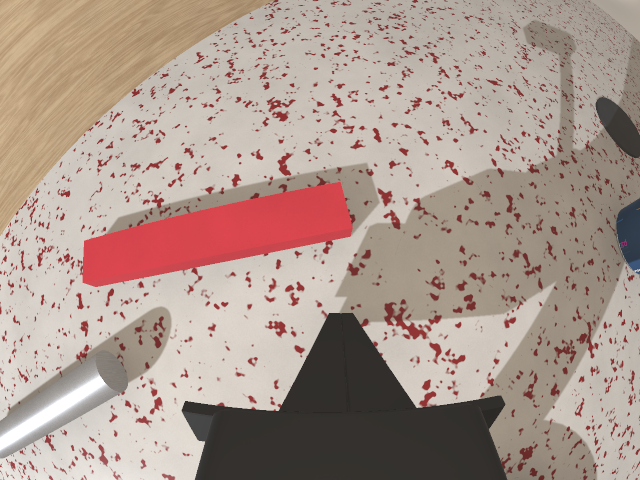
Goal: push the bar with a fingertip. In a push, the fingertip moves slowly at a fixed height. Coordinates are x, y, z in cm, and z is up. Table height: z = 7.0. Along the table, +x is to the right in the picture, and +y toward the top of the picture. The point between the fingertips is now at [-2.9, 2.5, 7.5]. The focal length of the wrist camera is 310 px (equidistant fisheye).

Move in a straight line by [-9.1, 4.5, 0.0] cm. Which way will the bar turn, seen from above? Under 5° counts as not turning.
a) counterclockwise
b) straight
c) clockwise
b

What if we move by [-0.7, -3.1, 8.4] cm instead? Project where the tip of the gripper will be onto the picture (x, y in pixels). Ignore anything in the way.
[335, 408]
